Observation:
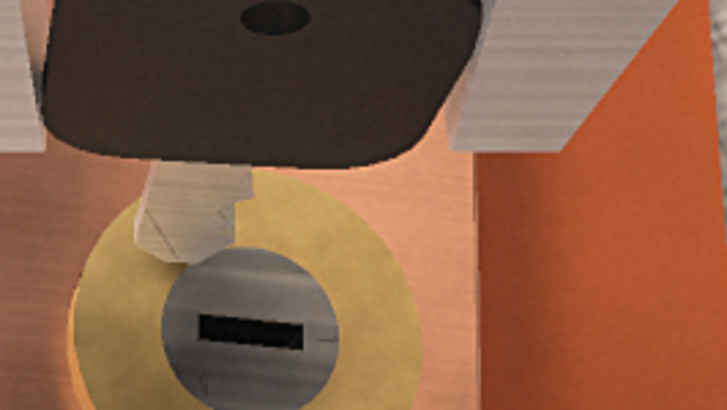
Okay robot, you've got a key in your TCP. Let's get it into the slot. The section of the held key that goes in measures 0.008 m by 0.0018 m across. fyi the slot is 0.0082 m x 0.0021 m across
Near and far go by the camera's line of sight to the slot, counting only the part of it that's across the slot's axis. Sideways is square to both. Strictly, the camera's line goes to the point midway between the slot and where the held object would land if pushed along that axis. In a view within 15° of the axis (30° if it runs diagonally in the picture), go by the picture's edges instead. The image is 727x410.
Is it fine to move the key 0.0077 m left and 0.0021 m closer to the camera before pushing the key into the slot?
Not yet. That move goes the wrong way. Swing the key's upper end 3° right, pivoting on its bottom. Roll it 2° clockwise, as seen from its upper end. Shift the key 0.0077 m right and 0.0021 m closer to the camera. Then guide it straight in.
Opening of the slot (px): (250, 332)
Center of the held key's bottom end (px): (181, 251)
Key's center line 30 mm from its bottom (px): (248, 67)
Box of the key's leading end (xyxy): [165, 239, 196, 263]
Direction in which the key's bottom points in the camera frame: [-0.14, 0.39, 0.91]
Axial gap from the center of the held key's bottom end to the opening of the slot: 0.0015 m
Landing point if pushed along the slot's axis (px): (177, 258)
